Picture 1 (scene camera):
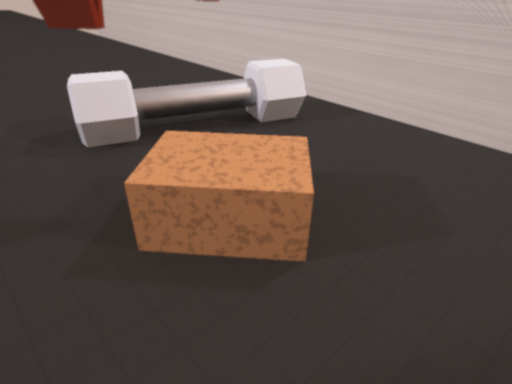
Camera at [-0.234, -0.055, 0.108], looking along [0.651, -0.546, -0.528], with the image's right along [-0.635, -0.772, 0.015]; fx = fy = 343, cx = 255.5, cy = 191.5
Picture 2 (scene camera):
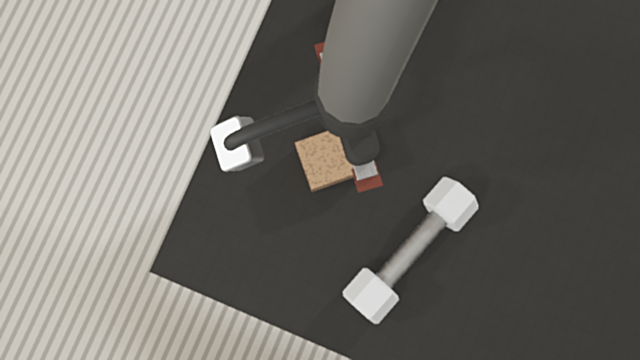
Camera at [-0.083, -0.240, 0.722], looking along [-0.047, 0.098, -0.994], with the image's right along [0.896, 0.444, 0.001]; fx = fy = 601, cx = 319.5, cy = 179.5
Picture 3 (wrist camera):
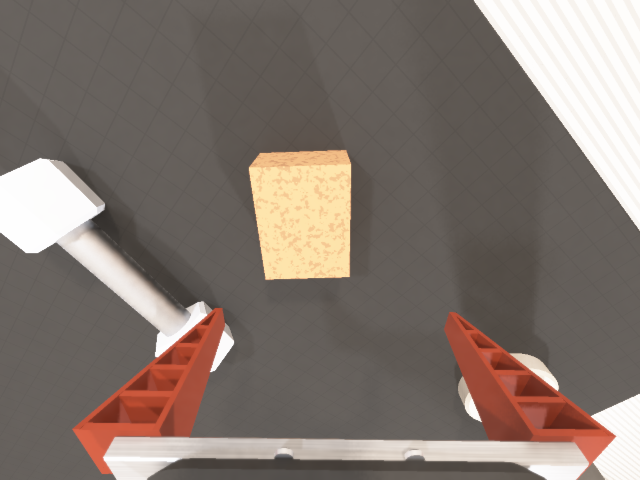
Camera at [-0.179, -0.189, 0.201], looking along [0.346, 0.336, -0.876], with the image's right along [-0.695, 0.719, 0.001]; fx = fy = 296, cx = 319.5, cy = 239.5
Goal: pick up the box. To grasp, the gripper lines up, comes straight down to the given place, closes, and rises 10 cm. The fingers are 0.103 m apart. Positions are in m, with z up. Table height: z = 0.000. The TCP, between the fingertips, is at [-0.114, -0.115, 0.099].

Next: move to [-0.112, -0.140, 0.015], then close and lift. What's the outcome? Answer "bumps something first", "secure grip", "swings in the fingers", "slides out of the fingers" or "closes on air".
secure grip

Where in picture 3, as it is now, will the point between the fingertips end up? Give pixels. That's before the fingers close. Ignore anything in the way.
[302, 214]

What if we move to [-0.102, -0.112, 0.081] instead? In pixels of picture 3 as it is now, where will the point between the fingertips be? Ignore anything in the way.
[322, 310]

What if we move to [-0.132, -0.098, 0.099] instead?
[390, 316]

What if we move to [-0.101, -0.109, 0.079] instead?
[325, 311]

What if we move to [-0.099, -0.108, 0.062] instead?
[323, 294]

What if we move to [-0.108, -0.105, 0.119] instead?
[343, 373]

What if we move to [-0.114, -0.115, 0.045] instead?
[331, 257]

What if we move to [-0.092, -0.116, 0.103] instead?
[302, 349]

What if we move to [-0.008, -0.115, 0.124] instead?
[189, 466]
